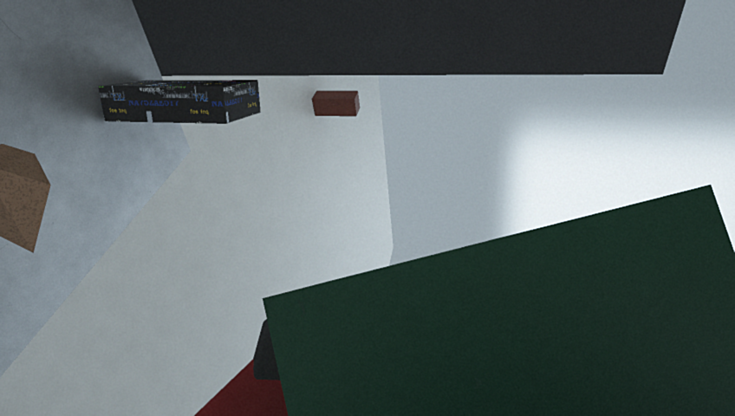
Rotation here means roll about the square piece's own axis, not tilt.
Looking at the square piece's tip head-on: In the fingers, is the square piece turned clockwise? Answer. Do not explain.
yes

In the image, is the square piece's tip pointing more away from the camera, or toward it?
away
